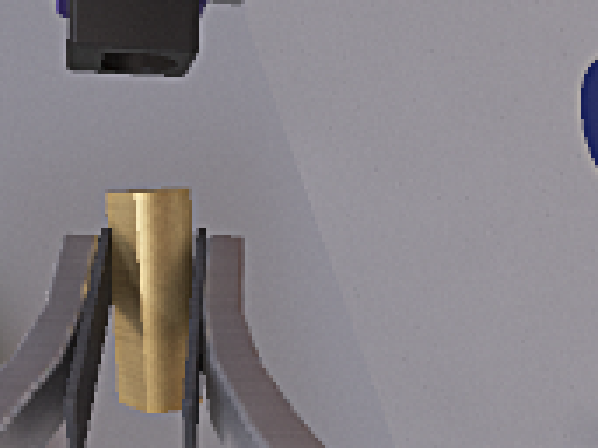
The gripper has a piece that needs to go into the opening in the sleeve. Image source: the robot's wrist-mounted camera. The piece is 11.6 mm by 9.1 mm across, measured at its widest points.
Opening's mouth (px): (130, 62)
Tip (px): (144, 190)

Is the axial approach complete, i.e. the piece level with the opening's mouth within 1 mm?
No
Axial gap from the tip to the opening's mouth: 16 mm
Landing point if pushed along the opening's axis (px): (148, 61)
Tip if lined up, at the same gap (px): (127, 190)

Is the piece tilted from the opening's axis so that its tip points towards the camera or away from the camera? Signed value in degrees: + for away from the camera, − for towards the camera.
-8

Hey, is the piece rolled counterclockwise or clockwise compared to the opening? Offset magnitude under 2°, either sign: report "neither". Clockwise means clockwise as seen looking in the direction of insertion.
Clockwise

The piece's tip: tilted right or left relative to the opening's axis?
Left

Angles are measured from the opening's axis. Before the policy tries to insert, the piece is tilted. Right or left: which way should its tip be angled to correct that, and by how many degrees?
Right, 5 degrees
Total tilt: 10°
